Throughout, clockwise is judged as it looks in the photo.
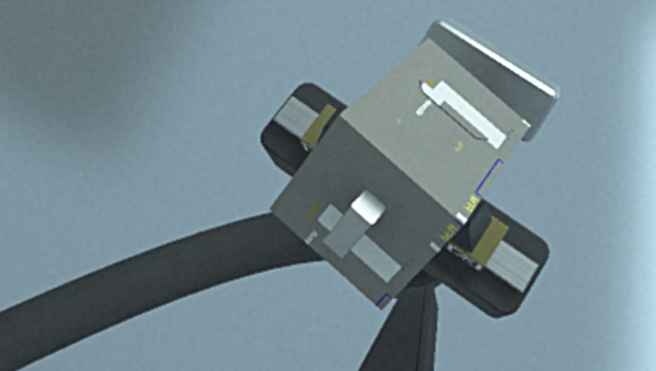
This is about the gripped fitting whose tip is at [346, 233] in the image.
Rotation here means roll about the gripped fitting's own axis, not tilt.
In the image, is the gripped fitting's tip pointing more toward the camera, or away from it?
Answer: toward

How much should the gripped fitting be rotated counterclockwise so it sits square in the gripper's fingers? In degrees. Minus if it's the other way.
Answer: 9

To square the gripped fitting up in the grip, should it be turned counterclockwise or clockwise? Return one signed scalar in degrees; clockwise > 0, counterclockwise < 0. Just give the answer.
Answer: -9
